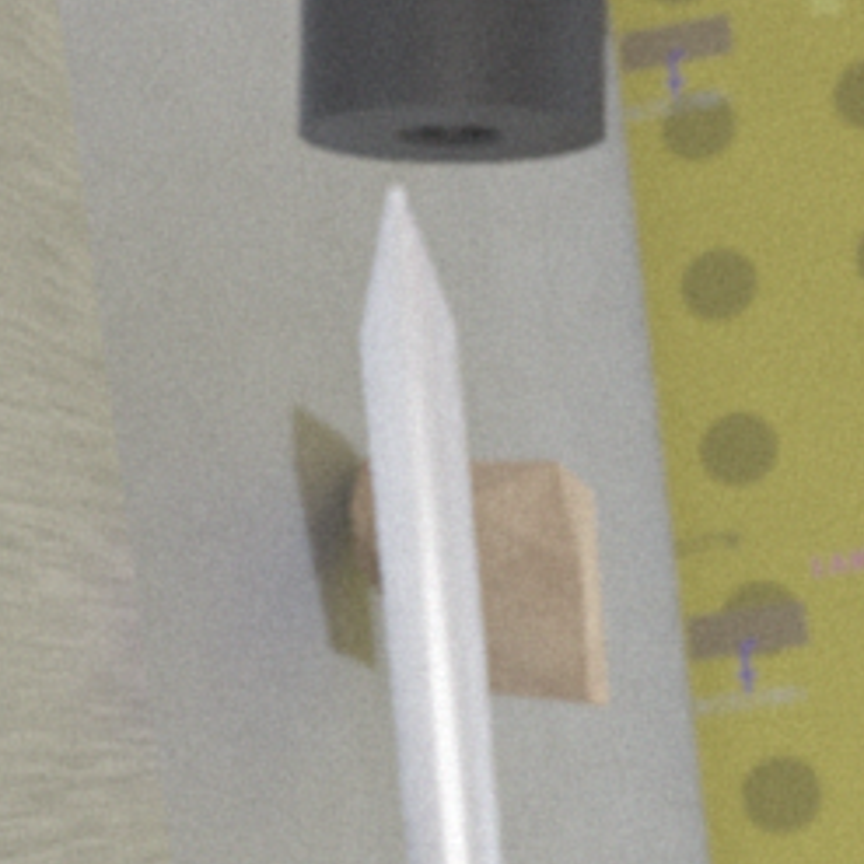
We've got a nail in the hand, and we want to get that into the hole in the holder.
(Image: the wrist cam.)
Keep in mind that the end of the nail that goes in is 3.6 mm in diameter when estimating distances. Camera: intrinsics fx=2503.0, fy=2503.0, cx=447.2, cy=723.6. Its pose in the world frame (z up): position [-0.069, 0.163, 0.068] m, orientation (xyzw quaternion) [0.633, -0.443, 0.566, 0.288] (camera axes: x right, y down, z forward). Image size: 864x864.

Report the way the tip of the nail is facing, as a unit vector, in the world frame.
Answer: [0.87, 0.50, 0.06]
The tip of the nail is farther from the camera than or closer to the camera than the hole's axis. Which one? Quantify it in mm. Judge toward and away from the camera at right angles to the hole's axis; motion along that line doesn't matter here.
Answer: 6.7 mm closer
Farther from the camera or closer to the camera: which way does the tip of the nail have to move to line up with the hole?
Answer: Farther
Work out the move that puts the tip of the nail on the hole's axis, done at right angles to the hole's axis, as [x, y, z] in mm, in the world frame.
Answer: [3.3, -6.2, 0.8]
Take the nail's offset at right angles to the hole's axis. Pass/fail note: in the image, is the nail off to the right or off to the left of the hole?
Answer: Off to the left
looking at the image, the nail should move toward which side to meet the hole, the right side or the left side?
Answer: the right side
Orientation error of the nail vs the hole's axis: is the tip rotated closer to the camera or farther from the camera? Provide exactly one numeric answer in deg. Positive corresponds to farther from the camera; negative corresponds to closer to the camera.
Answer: 0
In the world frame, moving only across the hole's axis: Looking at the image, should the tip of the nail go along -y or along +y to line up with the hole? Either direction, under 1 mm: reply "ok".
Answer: -y
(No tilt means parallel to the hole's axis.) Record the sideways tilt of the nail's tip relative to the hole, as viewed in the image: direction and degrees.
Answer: Left, 5°
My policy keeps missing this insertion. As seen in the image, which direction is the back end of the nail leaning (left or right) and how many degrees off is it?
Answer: Right, 5 degrees
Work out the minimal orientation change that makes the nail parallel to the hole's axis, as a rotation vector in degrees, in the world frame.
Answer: [3, -5, -1]
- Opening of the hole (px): [452, 136]
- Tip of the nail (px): [395, 188]
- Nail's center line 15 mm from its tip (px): [431, 585]
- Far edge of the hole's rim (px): [451, 145]
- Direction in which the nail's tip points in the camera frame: [-0.09, -1.00, -0.04]
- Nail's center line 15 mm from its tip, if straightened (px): [393, 587]
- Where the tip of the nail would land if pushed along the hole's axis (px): [396, 101]
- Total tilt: 5°
